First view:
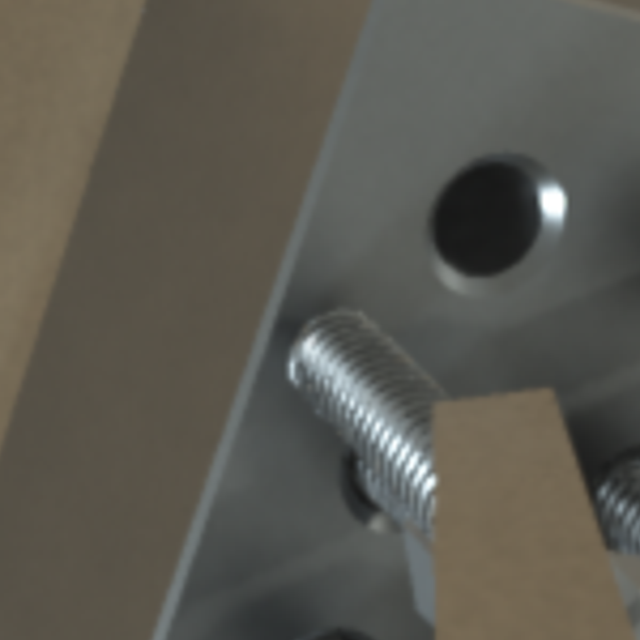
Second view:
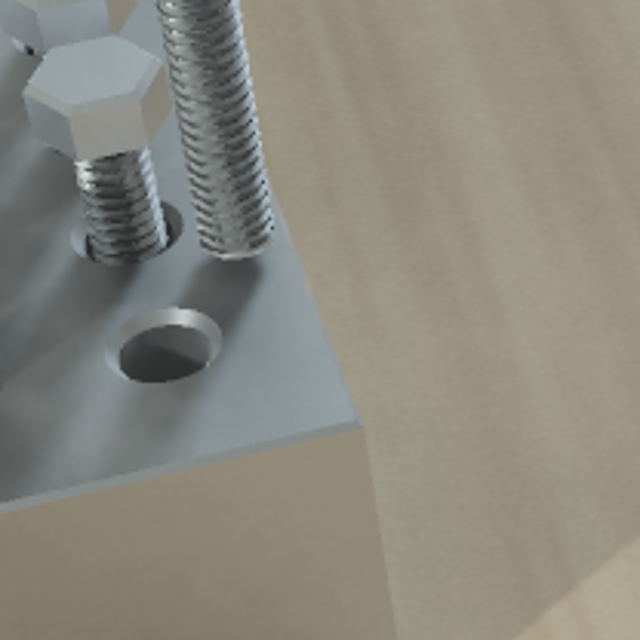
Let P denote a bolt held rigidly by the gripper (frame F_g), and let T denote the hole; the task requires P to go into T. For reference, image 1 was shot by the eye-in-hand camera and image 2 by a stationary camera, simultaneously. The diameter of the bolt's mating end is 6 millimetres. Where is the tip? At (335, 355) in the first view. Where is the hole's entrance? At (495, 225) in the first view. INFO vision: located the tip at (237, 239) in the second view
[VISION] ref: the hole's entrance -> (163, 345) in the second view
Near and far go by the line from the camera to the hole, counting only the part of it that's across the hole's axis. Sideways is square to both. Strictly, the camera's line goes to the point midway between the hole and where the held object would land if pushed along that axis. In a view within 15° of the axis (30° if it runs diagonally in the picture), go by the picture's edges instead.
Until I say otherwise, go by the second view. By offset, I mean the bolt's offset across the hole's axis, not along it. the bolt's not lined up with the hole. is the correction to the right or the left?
to the left
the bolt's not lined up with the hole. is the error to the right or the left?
to the right
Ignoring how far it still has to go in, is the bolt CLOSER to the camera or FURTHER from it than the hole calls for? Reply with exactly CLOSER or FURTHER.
FURTHER
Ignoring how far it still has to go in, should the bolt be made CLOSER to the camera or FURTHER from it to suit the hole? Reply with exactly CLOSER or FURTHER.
CLOSER
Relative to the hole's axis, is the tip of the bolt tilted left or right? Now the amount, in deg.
Left, 1 degree
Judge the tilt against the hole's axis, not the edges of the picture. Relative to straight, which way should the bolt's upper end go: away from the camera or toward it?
Its upper end should go toward the camera.
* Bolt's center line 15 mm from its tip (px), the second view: (209, 70)
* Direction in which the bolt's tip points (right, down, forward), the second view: [0.05, 0.71, 0.70]
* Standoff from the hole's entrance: 1 mm
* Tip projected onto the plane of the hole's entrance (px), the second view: (240, 252)
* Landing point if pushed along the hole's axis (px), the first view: (327, 346)
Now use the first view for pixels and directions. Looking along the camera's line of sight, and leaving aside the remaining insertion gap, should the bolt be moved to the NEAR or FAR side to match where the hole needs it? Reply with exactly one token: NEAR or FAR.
FAR
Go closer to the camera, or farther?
Farther.
